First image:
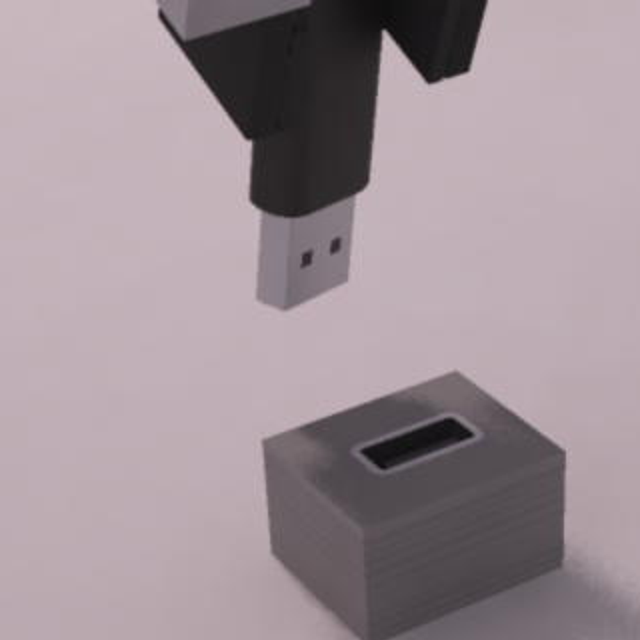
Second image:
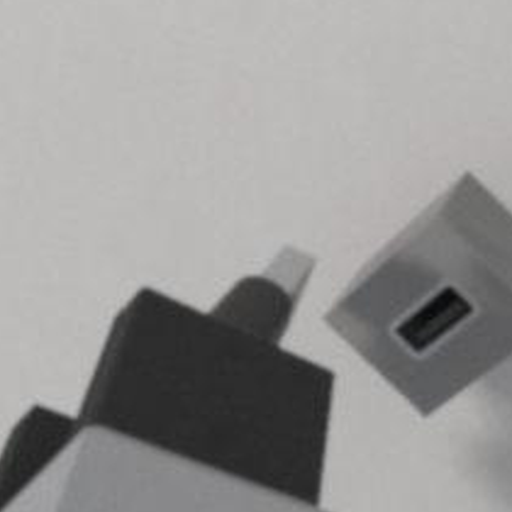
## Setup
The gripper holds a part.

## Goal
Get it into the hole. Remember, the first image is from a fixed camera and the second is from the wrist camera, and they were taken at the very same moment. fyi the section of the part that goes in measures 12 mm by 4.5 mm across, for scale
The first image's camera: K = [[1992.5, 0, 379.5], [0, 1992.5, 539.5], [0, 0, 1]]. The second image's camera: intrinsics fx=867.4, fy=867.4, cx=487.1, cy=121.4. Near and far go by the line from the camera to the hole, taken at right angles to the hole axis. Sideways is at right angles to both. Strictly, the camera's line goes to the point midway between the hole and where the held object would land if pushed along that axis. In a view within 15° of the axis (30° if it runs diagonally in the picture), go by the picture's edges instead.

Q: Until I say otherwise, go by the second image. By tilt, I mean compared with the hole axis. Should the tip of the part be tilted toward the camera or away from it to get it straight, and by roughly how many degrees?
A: Toward the camera, 7°
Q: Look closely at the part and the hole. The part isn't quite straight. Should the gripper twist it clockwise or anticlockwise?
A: clockwise
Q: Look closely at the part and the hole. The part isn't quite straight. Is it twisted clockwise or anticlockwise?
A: anticlockwise
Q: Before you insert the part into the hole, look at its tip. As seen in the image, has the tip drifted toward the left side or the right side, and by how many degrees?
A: The left side, 3 degrees
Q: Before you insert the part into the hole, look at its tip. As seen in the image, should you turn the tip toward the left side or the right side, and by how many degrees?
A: The right side, 3 degrees
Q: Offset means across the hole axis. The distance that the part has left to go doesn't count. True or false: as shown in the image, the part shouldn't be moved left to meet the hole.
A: True
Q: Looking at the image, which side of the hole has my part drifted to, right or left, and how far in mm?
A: Left, 19.0 mm
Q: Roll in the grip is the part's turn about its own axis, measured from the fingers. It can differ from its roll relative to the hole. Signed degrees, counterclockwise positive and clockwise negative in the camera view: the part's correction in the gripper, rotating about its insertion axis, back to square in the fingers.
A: -21°
